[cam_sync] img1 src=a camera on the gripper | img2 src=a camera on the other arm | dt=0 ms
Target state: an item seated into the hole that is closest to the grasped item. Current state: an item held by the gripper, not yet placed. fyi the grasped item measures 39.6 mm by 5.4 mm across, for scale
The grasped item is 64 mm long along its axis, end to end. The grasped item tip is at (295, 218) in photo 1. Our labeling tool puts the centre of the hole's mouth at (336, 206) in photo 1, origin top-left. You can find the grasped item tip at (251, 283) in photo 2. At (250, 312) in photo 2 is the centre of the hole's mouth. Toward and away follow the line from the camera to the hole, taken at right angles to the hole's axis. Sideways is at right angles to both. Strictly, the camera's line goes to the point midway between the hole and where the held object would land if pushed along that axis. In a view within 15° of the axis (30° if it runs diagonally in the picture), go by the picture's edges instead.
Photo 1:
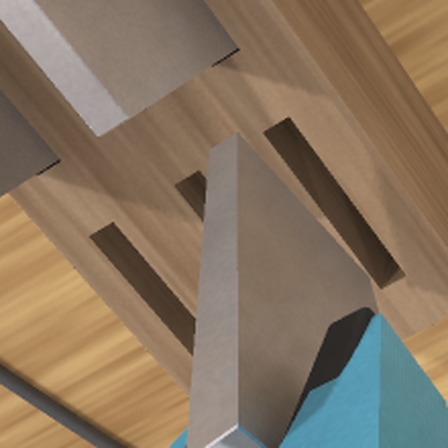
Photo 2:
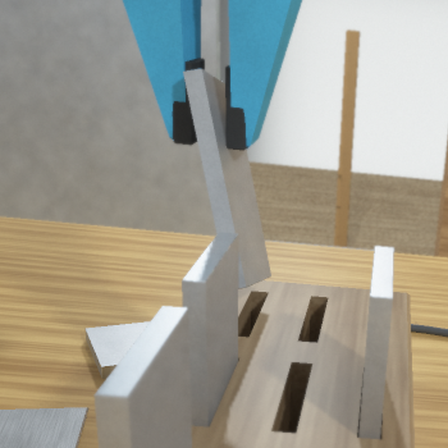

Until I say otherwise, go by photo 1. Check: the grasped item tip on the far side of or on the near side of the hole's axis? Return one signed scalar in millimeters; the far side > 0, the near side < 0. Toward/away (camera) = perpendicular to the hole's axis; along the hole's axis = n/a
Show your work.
Photo 1: tip at (295, 218), hole at (336, 206)
Photo 2: tip at (251, 283), hole at (250, 312)
Let g be the gap along the axis, d the offset away from photo 1's camera, and s the offset to the right in photo 1
s ≈ -5.5 mm
In photo 1 it looks 4.9 mm out along the axis: 0.5 g + 0.87 d + 0.03 s = 4.9
In photo 2 it looks 9.6 mm out along the axis: 0.92 g + 0.12 d + 0.36 s = 9.6
Solving: g = 12.8 mm, d = -1.5 mm
Answer: -1.5
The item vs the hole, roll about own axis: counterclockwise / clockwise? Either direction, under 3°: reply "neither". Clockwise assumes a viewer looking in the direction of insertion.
neither
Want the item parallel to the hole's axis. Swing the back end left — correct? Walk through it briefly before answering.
Tip at (295, 218)
30 mm back along its center line: (310, 326)
If it were straight, that would be at (231, 320)
The difference has a component of 72.4 px right
At about 7.16 px/mm, that's 72.4 / 7.16 = 10.1 mm
Its back end leans asin(10.1 / 30) = 20° that way, so its tip points left
Answer: Yes
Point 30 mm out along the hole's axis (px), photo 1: (290, 293)
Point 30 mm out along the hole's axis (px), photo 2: (251, 226)
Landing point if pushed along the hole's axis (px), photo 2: (251, 319)
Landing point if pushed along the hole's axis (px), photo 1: (314, 187)
